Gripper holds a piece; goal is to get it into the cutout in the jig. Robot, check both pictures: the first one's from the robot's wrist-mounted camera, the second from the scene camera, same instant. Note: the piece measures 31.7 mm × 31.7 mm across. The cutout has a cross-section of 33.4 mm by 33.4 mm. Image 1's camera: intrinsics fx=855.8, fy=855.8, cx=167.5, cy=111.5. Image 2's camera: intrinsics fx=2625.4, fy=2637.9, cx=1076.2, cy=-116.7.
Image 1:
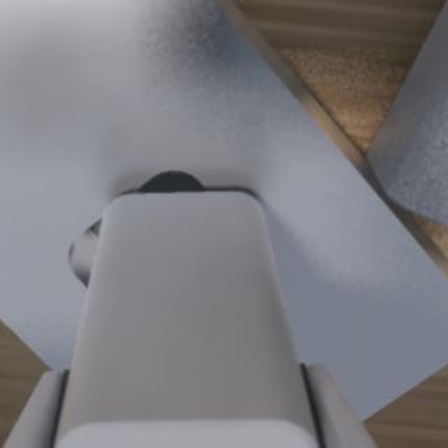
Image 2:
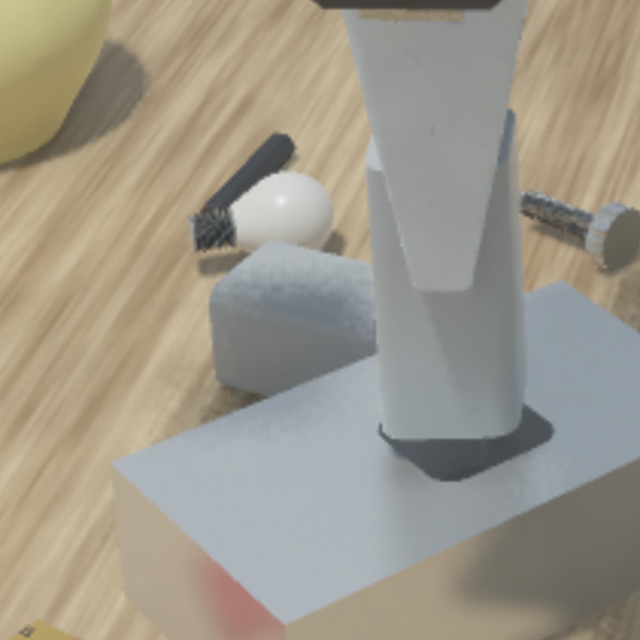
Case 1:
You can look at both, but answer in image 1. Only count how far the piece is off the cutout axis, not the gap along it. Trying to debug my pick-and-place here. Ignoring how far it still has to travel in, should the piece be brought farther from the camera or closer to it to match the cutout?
Farther
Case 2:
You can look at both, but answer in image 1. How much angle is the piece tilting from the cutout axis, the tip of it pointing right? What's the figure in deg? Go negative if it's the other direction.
-0.4
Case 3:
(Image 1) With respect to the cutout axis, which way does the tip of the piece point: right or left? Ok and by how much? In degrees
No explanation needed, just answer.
Left, 0.4°
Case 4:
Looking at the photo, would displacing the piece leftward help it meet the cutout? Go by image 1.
Yes
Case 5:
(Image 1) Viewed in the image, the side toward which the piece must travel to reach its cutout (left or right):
Left
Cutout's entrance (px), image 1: (168, 264)
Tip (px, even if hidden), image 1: (184, 265)
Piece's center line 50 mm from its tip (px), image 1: (186, 424)
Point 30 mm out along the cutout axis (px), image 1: (165, 344)
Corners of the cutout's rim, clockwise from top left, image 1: (54, 254), (177, 157), (282, 273), (160, 362)
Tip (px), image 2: (456, 402)
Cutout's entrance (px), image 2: (466, 430)
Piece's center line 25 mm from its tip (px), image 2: (451, 311)
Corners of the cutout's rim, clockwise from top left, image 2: (366, 426), (486, 375), (566, 434), (444, 489)
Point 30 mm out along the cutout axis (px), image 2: (461, 321)
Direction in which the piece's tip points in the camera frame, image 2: [-0.04, 0.93, 0.37]
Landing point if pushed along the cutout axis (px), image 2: (457, 422)
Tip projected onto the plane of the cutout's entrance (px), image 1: (184, 252)
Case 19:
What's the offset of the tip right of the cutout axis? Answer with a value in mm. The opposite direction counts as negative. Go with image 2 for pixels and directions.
-2
